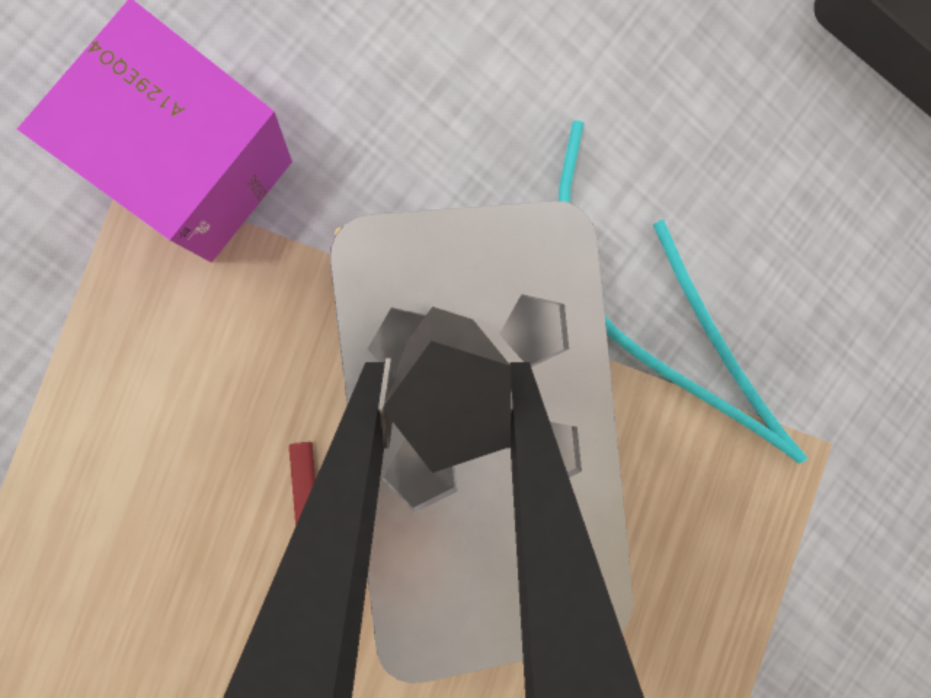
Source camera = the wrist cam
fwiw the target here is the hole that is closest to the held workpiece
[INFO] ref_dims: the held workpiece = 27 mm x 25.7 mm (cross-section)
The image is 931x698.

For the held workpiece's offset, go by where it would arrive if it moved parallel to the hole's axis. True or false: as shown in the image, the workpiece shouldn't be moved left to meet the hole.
False
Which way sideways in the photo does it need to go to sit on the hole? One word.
left
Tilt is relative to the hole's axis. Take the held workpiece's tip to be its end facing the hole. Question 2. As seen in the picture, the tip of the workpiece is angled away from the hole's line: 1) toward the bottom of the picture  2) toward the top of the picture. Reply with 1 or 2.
2
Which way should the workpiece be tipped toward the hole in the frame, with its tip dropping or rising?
dropping
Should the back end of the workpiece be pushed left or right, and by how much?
Right, 7°
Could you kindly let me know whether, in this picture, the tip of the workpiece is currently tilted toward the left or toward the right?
The tip is tilted toward the right.
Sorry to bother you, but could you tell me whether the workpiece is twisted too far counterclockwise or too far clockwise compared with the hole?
Clockwise
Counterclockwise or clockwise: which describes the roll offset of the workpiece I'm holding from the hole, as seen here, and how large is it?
Clockwise, 6°.
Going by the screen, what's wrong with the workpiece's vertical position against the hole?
It's high
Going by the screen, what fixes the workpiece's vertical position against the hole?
Bring it lower
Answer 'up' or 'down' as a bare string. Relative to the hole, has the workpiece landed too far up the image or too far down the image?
up
